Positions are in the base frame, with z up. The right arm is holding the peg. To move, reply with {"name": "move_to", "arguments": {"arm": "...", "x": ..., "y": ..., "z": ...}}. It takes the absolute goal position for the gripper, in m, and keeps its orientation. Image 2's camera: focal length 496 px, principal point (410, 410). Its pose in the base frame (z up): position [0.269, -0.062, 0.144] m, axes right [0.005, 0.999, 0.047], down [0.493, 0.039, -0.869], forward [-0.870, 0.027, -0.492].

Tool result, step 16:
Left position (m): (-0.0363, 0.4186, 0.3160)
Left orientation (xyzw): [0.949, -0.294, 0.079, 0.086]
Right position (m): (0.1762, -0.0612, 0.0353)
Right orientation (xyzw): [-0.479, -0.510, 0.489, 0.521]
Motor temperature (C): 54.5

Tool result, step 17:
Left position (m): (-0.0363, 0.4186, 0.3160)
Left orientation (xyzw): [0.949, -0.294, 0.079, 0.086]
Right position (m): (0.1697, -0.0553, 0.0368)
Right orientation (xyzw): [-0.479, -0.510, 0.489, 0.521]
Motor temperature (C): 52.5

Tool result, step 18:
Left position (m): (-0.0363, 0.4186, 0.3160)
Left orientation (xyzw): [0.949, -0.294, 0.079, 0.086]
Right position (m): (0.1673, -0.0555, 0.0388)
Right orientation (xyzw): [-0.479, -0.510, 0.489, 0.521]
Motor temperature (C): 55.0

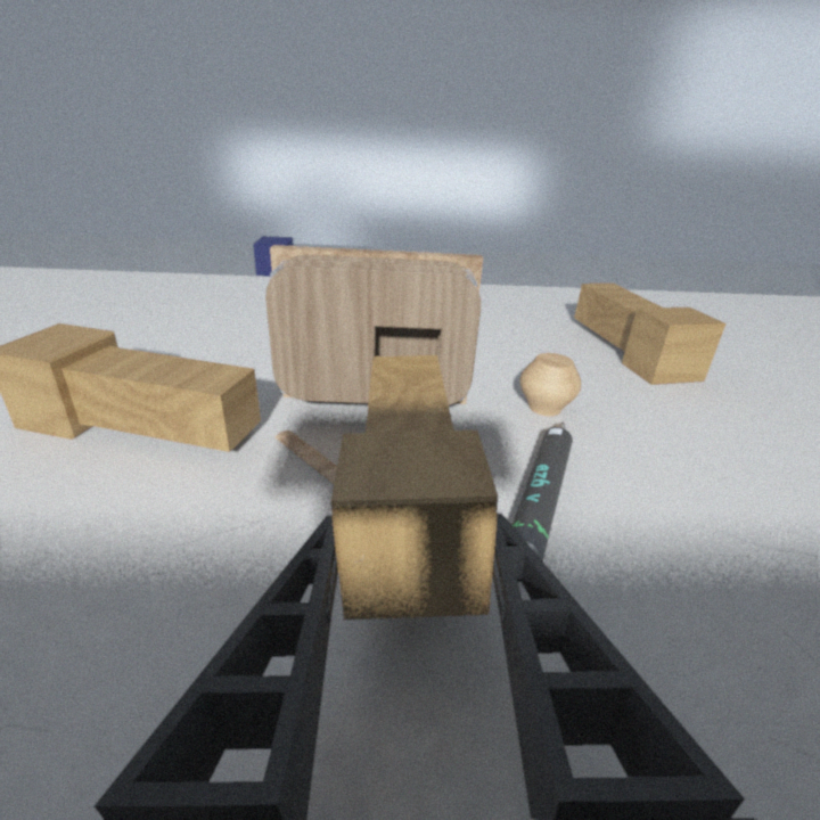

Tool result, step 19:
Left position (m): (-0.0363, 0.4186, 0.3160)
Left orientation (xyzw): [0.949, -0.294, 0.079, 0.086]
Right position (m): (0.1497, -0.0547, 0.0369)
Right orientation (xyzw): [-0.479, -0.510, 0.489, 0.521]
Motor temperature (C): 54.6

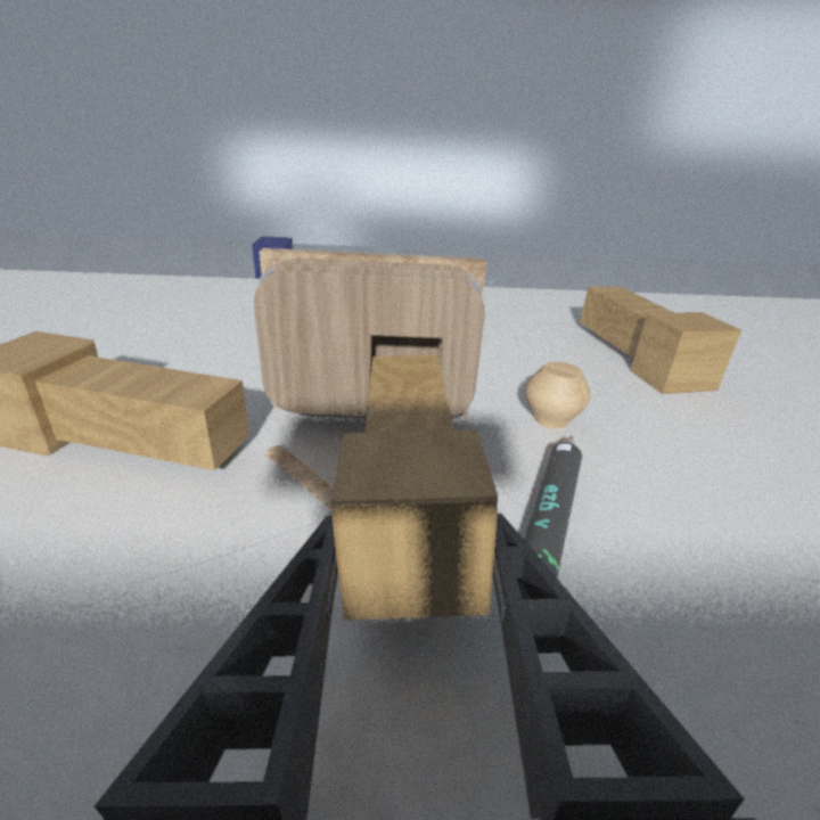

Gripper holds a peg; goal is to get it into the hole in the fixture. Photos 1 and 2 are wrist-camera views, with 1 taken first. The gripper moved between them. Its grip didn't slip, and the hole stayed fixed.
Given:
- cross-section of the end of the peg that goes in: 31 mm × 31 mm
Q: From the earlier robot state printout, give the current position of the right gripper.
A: (0.1497, -0.0547, 0.0369)
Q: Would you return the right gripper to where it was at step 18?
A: {"name": "move_to", "arguments": {"arm": "right", "x": 0.1673, "y": -0.0555, "z": 0.0388}}
